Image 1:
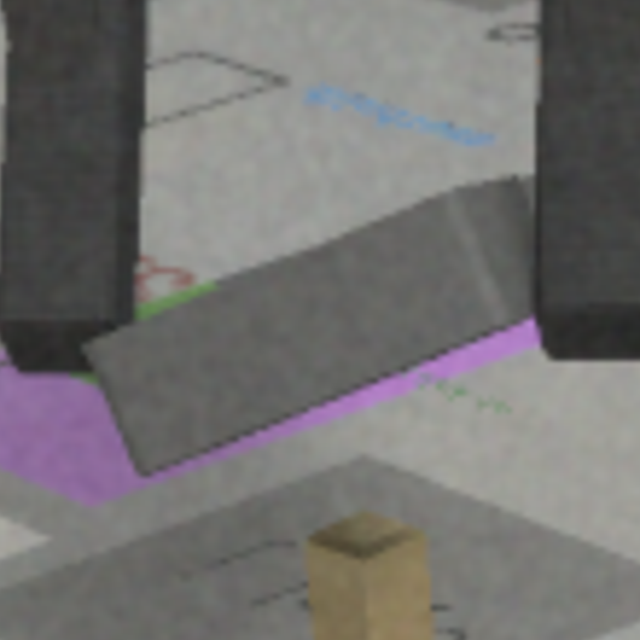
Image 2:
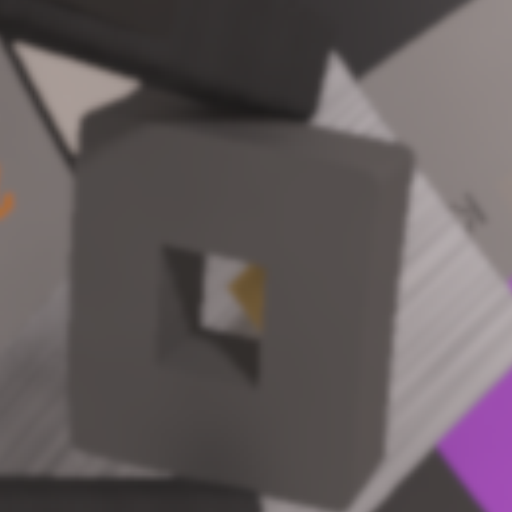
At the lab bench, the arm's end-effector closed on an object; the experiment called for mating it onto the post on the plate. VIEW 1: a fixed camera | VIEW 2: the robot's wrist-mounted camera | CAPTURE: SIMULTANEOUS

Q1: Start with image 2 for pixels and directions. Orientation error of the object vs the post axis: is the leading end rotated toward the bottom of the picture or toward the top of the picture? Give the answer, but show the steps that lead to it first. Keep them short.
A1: Leading end at (254,280)
10 mm back along its center line: (210,316)
If it were straight, that would be at (247,277)
The difference has a component of 37.1 px toward the bottom of the picture
At about 12.57 px/mm, that's 37.1 / 12.57 = 3.0 mm
Its tail end leans asin(3.0 / 10) = 17° that way, so its leading end points toward the top of the picture
=> Up
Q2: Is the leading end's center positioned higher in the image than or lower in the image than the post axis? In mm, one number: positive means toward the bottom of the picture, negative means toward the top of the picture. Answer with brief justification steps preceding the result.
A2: Leading end at (254,280), post at (268,289)
Gap along the axis ≈ 10.6 mm
Pushed straight on, it lands at (260,283)
Its miss has a component of 6.5 px toward the top of the picture
Scale that way ≈ 10.82 px/mm
Offset = 6.5 / 10.82 = 0.6 mm
=> -0.6
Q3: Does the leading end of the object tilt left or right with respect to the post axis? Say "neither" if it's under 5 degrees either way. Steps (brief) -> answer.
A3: Leading end at (254,280)
10 mm back along its center line: (210,316)
If it were straight, that would be at (247,277)
The difference has a component of 38.6 px left
At about 11.04 px/mm, that's 38.6 / 11.04 = 3.5 mm
Its tail end leans asin(3.5 / 10) = 20° that way, so its leading end points right
=> Right
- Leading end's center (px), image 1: (360,389)
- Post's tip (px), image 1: (364,527)
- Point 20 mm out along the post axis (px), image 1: (342,272)
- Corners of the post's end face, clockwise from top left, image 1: (317,530), (365,509), (411,525), (362,546)
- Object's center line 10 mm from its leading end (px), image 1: (308,262)
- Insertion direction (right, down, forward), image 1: [0.07, 0.88, 0.46]
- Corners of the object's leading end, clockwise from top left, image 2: (135,84), (419,146), (385,467), (117,404)
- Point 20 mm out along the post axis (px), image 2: (256,284)
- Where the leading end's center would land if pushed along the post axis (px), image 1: (371,523)
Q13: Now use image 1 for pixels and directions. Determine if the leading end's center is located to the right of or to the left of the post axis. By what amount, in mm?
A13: 0.6 mm right
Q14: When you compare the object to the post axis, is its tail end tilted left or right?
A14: Left
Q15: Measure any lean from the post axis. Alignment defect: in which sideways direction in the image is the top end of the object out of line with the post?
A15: Left
